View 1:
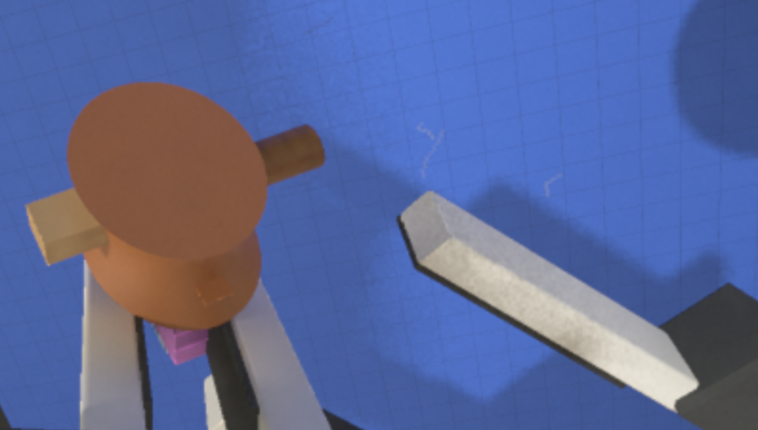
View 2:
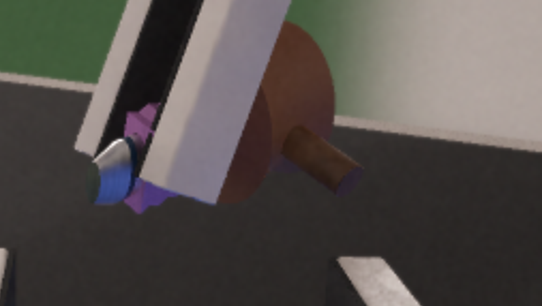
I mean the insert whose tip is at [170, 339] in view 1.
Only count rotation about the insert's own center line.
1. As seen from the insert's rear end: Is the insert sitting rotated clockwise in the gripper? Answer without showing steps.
no
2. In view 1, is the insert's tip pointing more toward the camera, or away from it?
away
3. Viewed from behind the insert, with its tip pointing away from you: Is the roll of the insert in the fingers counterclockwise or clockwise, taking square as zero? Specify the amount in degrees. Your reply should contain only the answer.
counterclockwise, 22.2 deg
